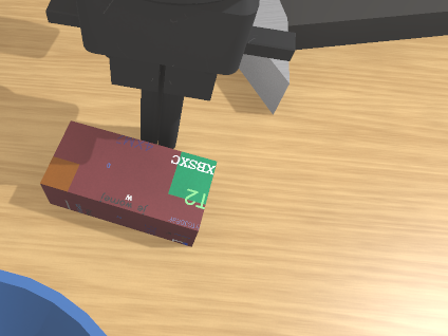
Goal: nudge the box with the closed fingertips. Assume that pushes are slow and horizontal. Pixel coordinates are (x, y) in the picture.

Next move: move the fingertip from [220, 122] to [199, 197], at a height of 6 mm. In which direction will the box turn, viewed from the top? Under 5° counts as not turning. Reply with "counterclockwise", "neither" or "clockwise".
clockwise
